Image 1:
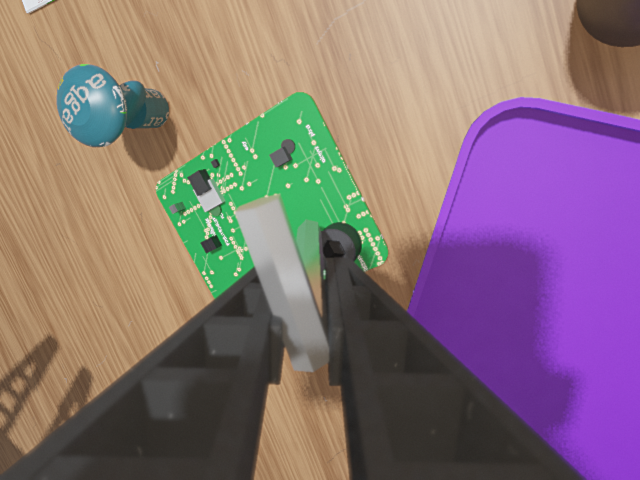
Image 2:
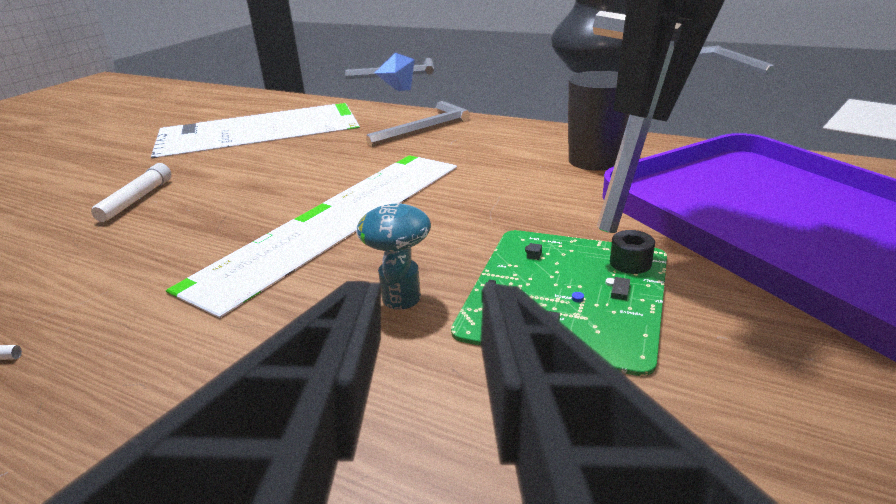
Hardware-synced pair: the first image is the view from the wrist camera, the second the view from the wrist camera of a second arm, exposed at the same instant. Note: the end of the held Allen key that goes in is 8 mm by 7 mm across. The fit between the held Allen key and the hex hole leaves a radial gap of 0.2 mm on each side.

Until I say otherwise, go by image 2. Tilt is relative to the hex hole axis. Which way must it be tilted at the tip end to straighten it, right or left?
right
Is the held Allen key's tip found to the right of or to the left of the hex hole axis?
Left
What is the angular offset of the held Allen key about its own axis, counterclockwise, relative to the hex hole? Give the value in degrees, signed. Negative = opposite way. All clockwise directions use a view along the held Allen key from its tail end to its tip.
-11.9
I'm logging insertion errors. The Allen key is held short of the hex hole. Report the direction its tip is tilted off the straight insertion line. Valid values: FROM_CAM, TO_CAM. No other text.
TO_CAM
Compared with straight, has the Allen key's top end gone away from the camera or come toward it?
Away
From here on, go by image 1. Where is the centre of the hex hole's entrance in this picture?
(332, 251)
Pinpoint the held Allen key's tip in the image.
(309, 230)
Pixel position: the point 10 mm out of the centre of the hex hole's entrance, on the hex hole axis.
(323, 260)
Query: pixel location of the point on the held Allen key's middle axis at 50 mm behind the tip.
(307, 289)
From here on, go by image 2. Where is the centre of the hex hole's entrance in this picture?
(633, 239)
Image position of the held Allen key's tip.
(606, 230)
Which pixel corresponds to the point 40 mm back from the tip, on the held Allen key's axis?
(637, 126)
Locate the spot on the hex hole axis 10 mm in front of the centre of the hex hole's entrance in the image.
(636, 216)
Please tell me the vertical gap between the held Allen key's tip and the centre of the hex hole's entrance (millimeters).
3.8 mm
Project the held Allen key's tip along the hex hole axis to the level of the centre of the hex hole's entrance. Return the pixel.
(605, 238)
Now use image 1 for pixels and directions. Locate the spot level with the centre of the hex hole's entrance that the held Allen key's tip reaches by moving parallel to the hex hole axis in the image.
(313, 227)
